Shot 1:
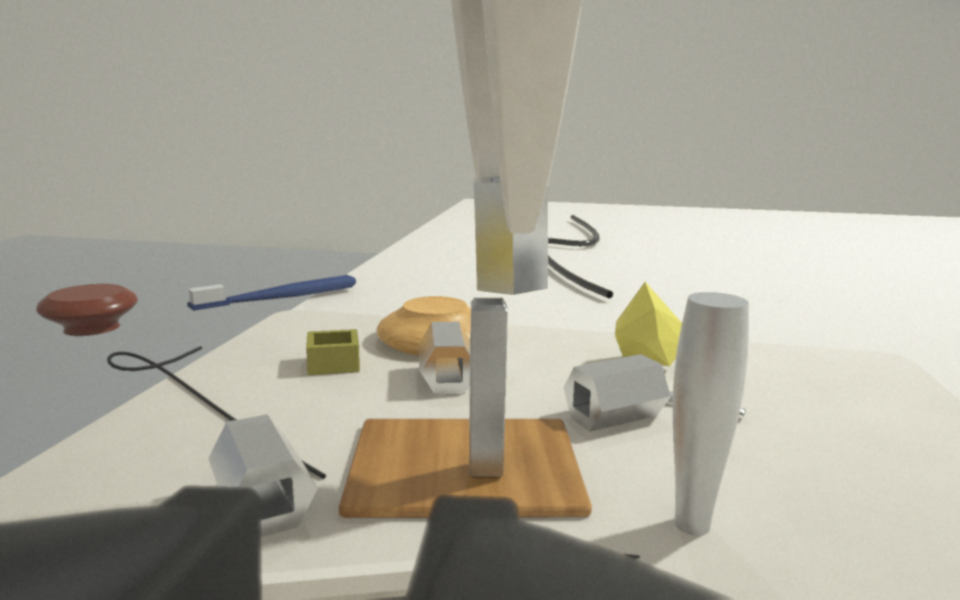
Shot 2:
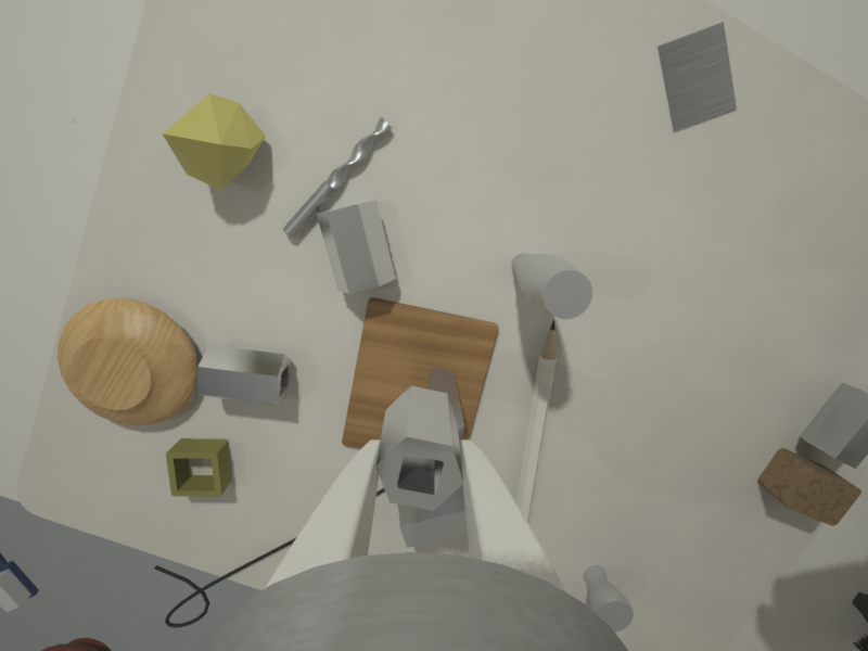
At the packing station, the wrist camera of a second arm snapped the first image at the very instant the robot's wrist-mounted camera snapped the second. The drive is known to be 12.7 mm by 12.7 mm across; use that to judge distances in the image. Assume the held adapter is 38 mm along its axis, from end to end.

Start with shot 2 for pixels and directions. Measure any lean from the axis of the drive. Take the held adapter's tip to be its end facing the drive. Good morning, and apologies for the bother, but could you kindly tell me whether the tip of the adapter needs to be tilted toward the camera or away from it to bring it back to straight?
Away

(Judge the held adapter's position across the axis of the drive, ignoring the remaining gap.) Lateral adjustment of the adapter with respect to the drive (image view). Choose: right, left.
Right

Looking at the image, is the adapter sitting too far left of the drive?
Yes

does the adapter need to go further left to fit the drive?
no

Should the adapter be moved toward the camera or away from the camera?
away from the camera

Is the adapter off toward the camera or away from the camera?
toward the camera
